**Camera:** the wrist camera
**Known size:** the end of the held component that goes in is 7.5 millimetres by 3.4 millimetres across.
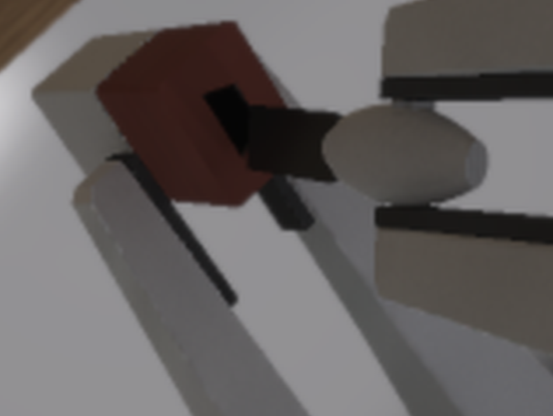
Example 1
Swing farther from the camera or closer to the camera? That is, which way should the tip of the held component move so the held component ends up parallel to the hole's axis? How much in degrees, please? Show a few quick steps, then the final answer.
If it were straight, the held component would be seen about 37° from end-on
It's seen about 34° from end-on
Its back end leans 37 - 34 = 3° closer to the camera, so its tip points farther from the camera
So: 3° closer
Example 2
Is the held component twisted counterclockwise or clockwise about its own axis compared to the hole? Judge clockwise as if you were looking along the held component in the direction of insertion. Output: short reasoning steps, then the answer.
Across its tip, its midline runs from (257, 168) to (261, 106)
Matched to the hole, that would run from (274, 161) to (244, 112)
So it's rolled about 40° clockwise
So: clockwise
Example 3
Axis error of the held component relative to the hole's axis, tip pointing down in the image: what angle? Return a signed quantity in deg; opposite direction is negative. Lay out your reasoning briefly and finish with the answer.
Tip at (259, 137)
30 mm back along its center line: (437, 159)
If it were straight, that would be at (451, 140)
The difference has a component of 18.8 px down in the image
At about 10.58 px/mm, that's 18.8 / 10.58 = 1.8 mm
Its back end leans asin(1.8 / 30) = 3° that way, so its tip points up in the image
So: -3
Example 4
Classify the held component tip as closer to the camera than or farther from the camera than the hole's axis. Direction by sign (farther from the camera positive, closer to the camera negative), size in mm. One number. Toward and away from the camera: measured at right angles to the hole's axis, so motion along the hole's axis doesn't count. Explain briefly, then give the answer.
Tip at (259, 137), hole at (235, 114)
Gap along the axis ≈ 1.8 mm
Pushed straight in, it lands at (250, 137)
Its miss has a component of 15.7 px farther from the camera
Scale that way ≈ 7.0 px/mm
Offset = 15.7 / 7.0 = 2.2 mm
So: 2.2
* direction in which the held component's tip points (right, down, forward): [-0.46, -0.10, 0.88]
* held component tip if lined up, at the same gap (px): (244, 114)
